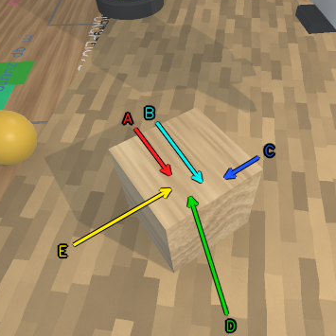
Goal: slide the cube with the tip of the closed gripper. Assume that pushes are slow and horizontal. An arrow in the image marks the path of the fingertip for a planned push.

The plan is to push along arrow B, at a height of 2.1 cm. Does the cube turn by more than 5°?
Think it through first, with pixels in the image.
The push goes from (157, 123) to (200, 181).
In the image, it goes mostly down.
The center of mass is at (185, 189). Projected to the push's height, it's at (185, 197).
The push's line passes right of the center of mass.
Pushing down, right of the center of mass, turns it clockwise.
Answer: Yes
